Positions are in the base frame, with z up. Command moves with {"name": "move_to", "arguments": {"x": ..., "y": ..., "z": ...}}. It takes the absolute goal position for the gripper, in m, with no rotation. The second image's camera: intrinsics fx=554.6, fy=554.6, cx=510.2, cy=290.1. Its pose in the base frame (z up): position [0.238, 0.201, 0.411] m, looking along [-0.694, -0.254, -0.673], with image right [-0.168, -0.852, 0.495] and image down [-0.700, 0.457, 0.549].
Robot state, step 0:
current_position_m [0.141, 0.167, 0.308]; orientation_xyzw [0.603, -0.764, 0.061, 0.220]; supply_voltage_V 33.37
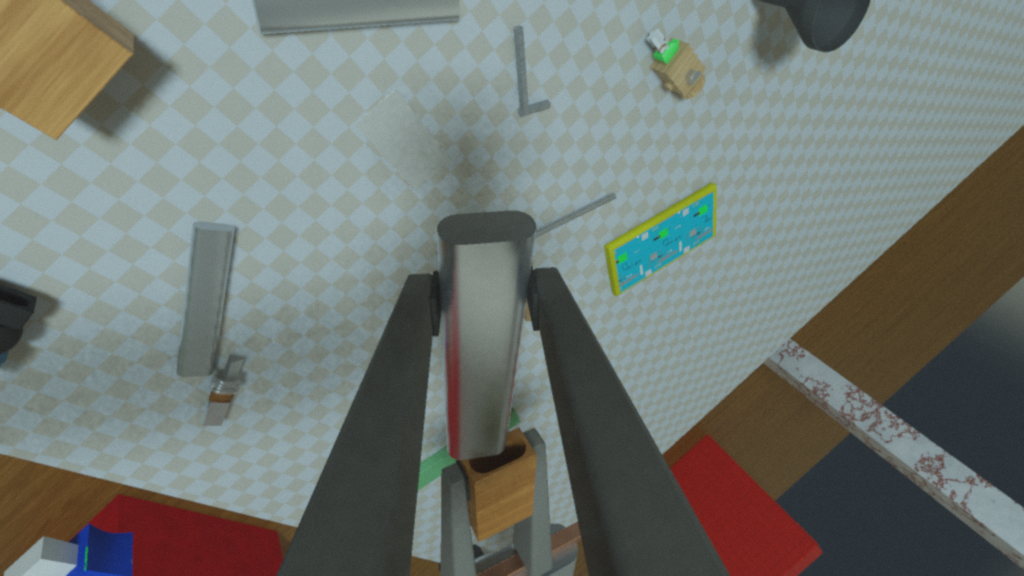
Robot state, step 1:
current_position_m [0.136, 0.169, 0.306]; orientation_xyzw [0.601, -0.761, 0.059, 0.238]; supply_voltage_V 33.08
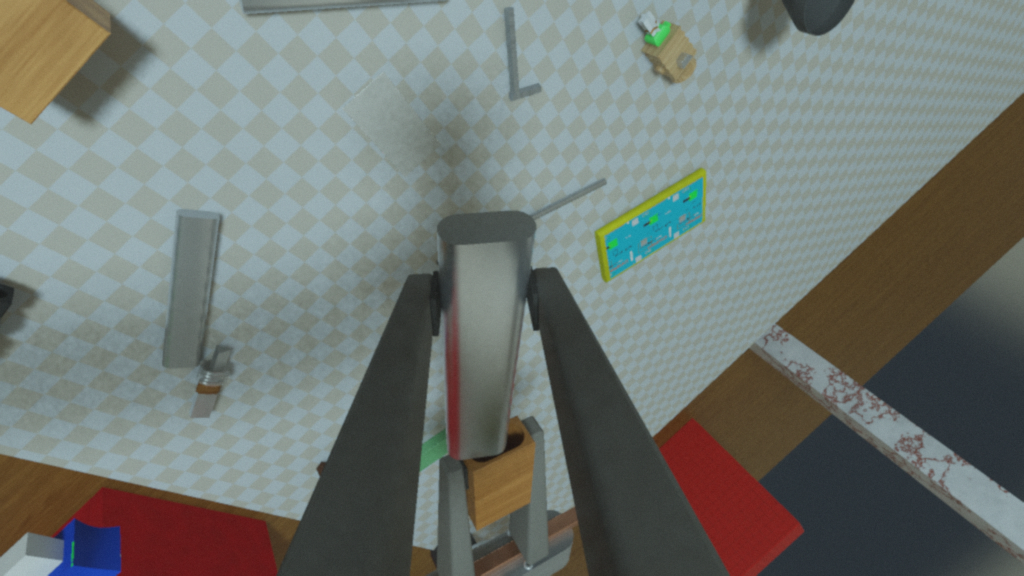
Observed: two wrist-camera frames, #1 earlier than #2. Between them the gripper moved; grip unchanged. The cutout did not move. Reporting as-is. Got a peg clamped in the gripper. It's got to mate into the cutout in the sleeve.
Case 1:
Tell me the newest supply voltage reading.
33.08 V

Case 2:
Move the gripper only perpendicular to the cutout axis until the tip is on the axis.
{"name": "move_to", "arguments": {"x": 0.134, "y": 0.161, "z": 0.306}}

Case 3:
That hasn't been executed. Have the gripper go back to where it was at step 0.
{"name": "move_to", "arguments": {"x": 0.141, "y": 0.167, "z": 0.308}}

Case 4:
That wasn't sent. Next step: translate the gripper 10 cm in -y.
{"name": "move_to", "arguments": {"x": 0.136, "y": 0.069, "z": 0.306}}
